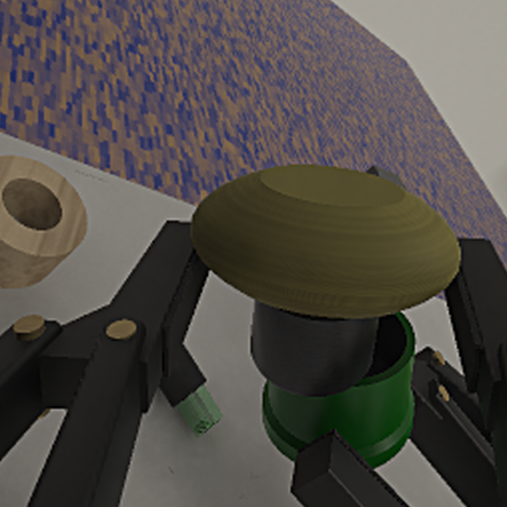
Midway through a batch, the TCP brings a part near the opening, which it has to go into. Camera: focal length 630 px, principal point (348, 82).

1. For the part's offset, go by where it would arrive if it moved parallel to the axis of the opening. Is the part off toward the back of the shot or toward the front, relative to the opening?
Toward the front

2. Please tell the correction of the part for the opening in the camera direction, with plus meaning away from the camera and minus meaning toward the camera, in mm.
+8 mm

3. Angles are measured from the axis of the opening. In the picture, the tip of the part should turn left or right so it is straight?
right

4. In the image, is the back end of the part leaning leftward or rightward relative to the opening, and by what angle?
Rightward, 3°

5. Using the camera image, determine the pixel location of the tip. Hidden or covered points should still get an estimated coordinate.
(311, 351)

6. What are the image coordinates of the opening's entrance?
(343, 332)

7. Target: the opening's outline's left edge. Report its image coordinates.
(280, 328)

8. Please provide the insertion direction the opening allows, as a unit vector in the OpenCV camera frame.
[-0.07, 0.96, 0.29]

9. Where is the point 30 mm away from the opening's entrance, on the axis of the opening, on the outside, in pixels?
(351, 221)

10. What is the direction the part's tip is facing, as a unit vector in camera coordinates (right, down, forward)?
[-0.12, 0.95, 0.29]

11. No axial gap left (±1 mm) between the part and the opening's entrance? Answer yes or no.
Yes

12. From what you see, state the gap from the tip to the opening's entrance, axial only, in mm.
1 mm

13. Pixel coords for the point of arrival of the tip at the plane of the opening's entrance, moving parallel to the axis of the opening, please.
(311, 354)
